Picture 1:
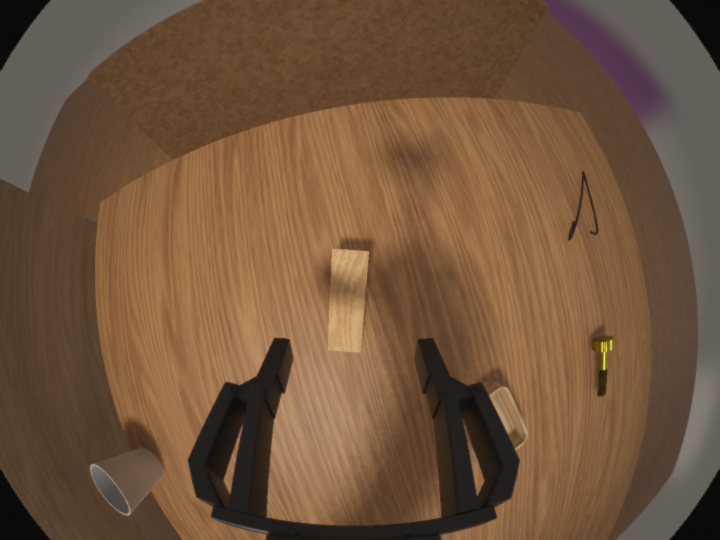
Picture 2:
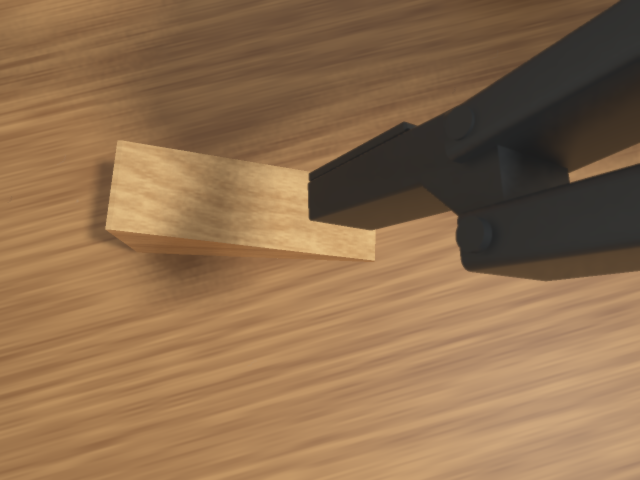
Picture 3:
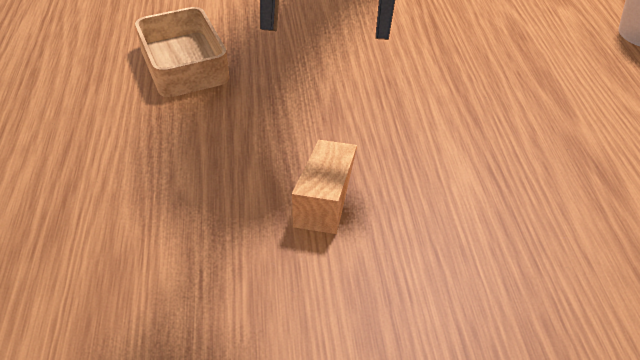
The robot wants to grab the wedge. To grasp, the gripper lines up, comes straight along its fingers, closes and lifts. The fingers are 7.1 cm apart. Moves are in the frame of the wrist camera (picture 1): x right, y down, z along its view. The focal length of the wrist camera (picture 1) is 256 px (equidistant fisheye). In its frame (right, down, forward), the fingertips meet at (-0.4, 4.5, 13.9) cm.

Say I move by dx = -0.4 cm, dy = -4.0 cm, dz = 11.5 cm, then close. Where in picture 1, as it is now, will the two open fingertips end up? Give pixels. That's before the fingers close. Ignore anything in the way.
(317, 275) and (388, 275)

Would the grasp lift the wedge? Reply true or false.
true
